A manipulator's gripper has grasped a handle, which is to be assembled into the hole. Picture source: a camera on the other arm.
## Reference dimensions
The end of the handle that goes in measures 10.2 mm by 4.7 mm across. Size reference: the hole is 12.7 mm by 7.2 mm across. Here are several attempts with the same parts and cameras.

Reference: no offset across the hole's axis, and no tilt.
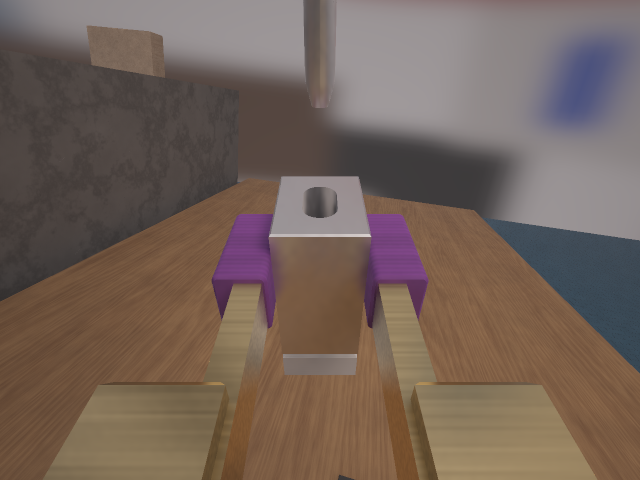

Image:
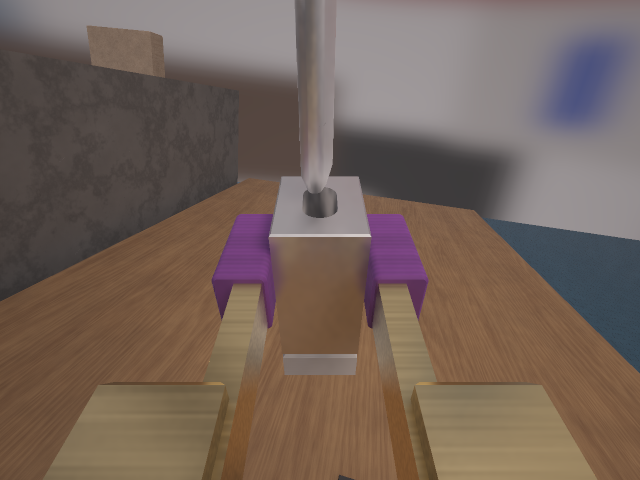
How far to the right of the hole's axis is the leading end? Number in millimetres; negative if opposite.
-0.5

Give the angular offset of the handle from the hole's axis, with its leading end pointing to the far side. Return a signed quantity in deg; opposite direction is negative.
0

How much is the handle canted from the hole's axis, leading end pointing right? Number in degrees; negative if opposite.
0

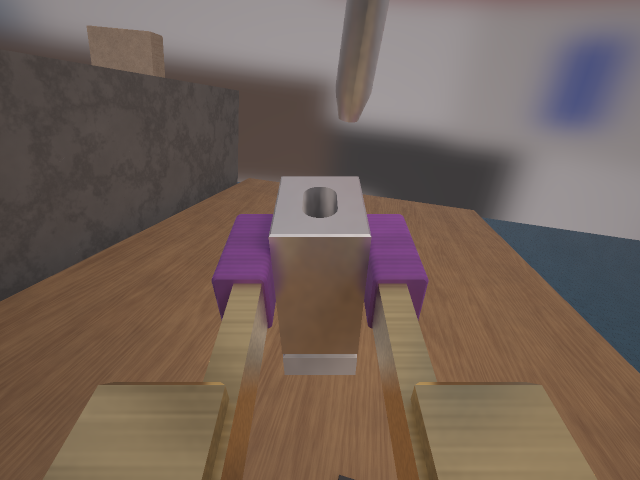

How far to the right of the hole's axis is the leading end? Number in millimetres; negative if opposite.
+4.5

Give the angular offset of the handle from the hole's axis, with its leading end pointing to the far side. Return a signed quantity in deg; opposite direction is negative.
+4

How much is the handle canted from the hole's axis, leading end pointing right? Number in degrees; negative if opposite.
-6

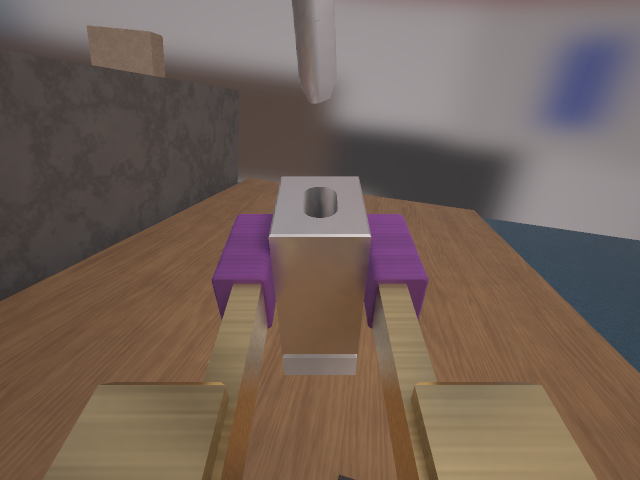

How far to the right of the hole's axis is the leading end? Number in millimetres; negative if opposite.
0.0

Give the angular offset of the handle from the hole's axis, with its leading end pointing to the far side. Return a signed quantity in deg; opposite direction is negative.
-1

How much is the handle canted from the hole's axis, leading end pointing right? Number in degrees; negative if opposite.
+4

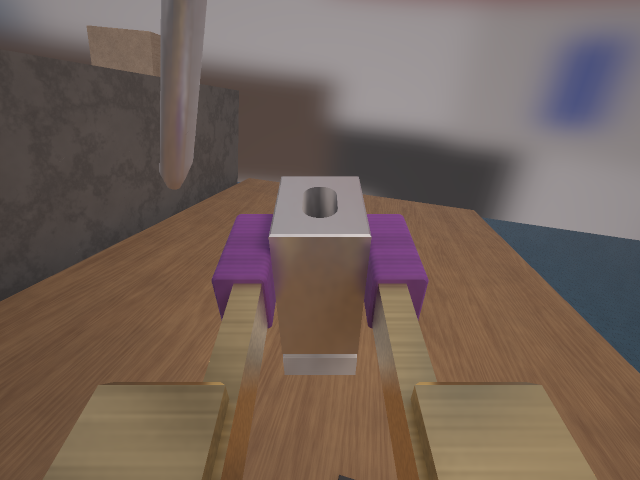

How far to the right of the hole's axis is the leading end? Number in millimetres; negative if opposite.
-29.2

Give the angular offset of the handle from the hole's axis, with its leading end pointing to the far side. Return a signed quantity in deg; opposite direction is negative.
+12

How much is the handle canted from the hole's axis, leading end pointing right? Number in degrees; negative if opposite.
-17

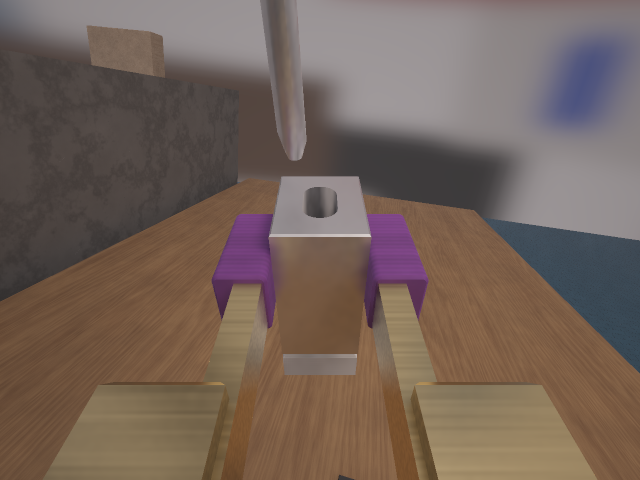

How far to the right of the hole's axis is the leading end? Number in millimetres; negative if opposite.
-5.3

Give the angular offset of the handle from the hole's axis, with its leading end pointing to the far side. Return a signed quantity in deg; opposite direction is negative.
+4

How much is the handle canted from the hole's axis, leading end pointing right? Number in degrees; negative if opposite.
+3

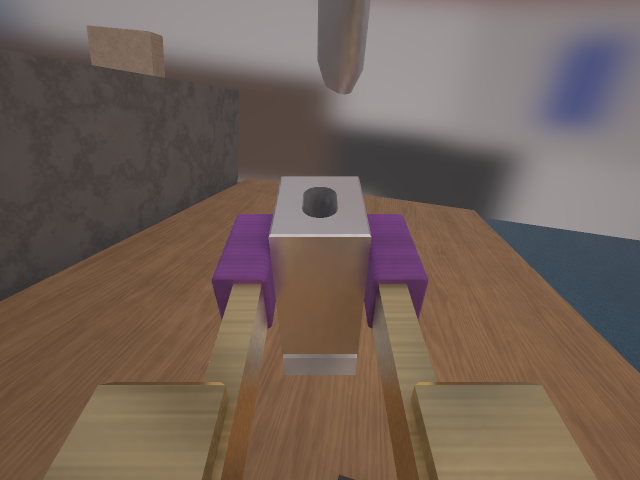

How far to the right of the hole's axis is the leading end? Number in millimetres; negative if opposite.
+3.1

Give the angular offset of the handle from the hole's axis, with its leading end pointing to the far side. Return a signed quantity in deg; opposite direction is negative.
+6

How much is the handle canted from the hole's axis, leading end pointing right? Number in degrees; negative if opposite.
-2

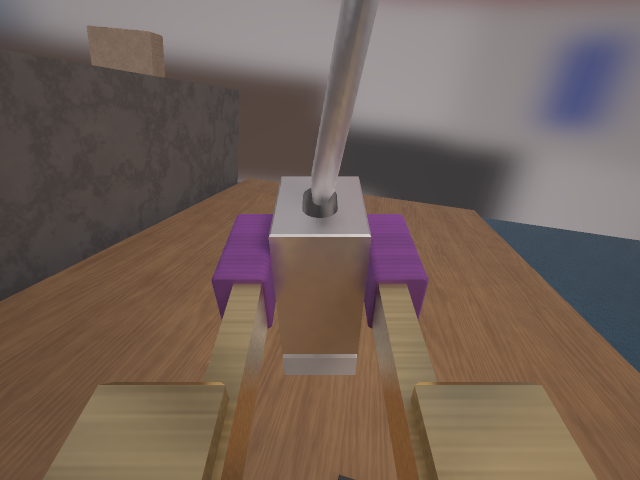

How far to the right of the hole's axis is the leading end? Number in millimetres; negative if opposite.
-0.1

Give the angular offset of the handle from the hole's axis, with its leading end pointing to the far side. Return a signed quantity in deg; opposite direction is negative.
+3

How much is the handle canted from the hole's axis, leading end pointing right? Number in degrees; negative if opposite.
-10
